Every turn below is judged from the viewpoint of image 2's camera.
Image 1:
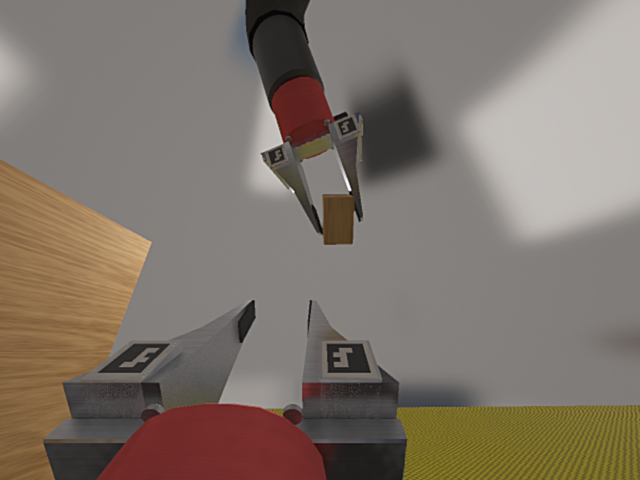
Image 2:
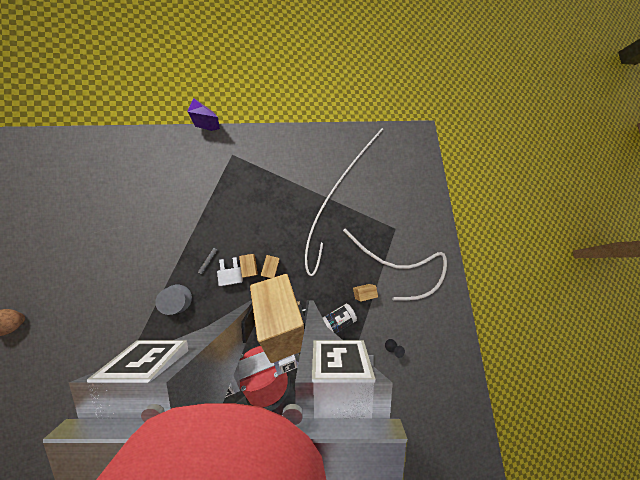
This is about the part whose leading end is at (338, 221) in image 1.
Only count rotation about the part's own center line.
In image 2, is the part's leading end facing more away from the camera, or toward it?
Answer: away
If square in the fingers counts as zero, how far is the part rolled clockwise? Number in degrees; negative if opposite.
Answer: -20
